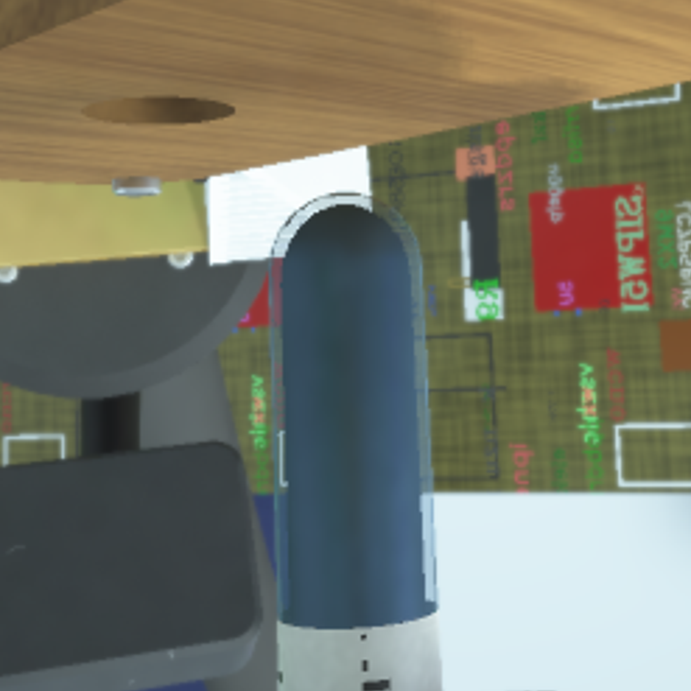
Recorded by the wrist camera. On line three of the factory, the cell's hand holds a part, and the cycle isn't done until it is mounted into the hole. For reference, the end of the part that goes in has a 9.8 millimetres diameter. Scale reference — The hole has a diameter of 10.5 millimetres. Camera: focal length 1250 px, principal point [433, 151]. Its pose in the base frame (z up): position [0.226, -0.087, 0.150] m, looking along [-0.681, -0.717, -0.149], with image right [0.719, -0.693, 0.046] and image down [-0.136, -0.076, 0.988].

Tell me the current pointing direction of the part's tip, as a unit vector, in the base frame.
[-0.01, -0.01, -1.00]
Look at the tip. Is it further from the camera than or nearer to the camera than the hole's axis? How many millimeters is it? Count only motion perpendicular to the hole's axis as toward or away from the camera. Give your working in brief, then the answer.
Tip at [342, 193], hole at [159, 111]
Gap along the axis ≈ 7.0 mm
Pushed straight in, it lands at [339, 87]
Its miss has a component of 20.6 px nearer to the camera
Scale that way ≈ 2.87 px/mm
Offset = 20.6 / 2.87 = 7.2 mm
Answer: nearer, 7.2 mm
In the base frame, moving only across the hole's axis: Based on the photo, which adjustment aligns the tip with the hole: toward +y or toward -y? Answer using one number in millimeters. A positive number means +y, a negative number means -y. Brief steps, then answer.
Move to the right ≈ -12.0 mm, along [0.61, -0.79, 0.00]
Move further from the camera ≈ 7.2 mm, along [-0.79, -0.61, 0.00]
y: -12.0 × -0.79 + 7.2 × -0.61 = 5.1 mm
Answer: 5.1
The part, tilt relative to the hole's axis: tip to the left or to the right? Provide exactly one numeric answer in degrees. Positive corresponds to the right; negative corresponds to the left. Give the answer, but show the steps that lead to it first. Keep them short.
Tip at [342, 193]
20 mm back along its center line: [354, 512]
If it were straight, that would be at [353, 512]
The difference has a component of 0.4 px to the right
At about 16.08 px/mm, that's 0.4 / 16.08 = 0.0 mm
Its back end leans asin(0.0 / 20) = 0° that way
Answer: 0
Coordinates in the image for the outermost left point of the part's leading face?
[327, 194]
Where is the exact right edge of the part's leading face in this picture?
[357, 193]
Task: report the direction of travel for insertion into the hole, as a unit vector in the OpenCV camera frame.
[-0.05, -0.99, 0.15]
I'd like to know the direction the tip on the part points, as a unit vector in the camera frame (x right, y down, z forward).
[-0.05, -0.99, 0.16]
